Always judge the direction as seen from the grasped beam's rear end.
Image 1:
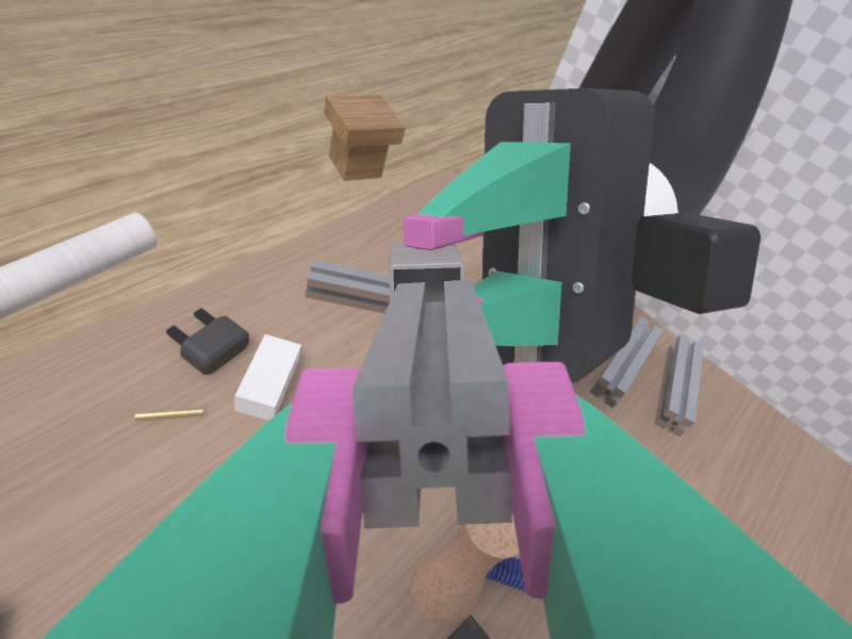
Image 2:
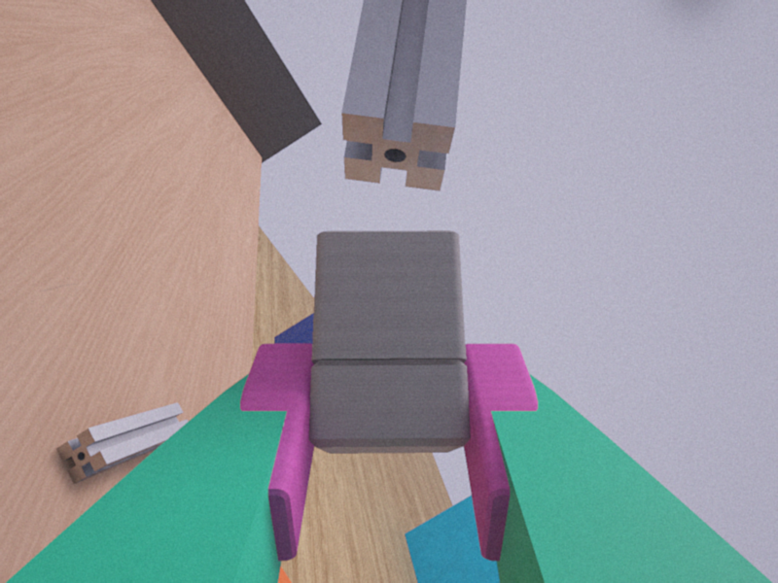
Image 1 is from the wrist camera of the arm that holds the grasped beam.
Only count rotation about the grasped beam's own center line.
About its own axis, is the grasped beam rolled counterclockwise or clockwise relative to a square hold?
Counterclockwise
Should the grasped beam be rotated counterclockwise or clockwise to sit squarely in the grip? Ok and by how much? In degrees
Clockwise, 2°
